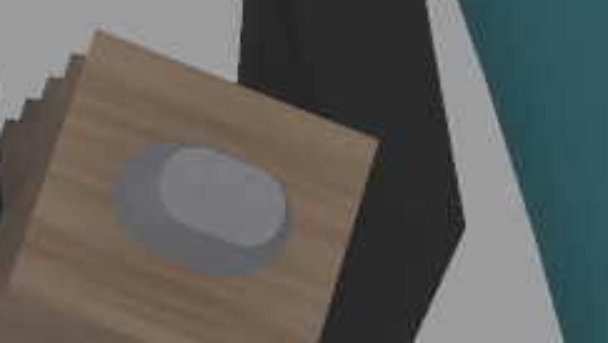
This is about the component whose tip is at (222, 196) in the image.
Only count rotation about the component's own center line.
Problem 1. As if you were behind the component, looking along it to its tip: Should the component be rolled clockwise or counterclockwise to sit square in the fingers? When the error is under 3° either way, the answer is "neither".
clockwise
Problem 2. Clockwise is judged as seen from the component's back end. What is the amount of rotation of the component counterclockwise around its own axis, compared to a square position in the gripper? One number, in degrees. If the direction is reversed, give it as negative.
18.2
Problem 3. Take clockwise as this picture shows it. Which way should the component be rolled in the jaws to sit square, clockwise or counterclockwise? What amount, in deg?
counterclockwise, 18.2°
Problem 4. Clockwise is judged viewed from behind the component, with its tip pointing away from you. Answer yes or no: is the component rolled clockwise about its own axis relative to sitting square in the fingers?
no
